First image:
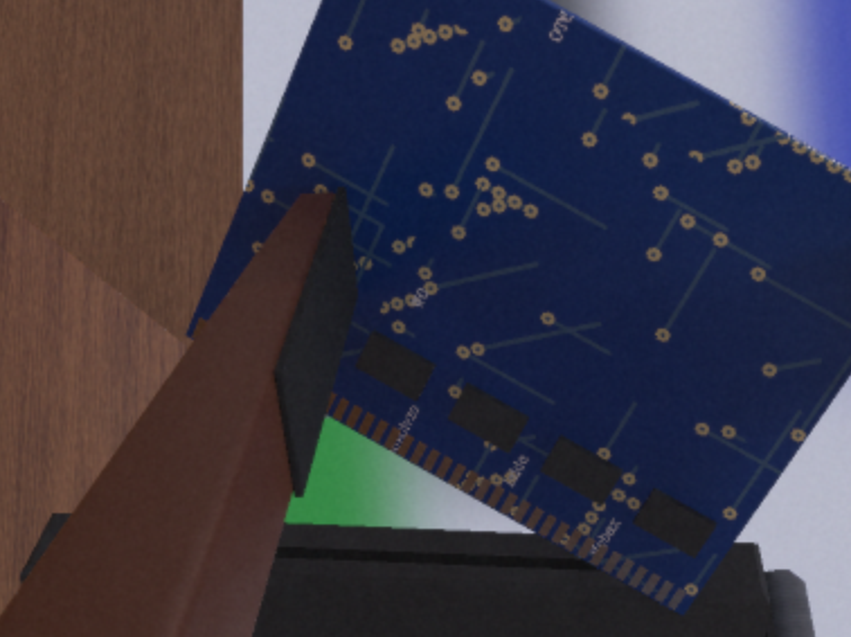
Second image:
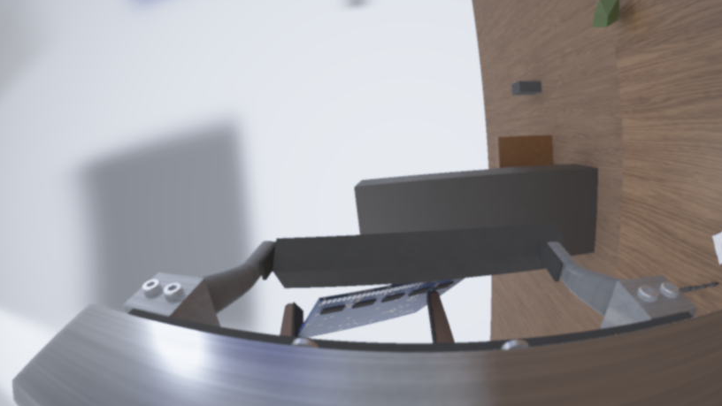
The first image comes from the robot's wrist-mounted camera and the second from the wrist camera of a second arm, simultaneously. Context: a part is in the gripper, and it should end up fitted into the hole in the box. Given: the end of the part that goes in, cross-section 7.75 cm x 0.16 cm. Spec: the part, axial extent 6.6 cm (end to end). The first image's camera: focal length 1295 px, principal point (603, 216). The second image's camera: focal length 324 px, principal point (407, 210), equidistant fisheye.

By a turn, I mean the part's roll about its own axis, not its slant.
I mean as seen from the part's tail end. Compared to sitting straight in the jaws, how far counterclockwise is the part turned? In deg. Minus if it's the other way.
-15
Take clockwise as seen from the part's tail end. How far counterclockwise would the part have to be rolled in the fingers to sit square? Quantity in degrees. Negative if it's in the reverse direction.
15
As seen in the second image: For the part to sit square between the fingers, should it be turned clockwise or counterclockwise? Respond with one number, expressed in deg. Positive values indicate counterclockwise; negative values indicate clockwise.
-15
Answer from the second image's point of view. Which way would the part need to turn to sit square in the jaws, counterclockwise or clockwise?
clockwise
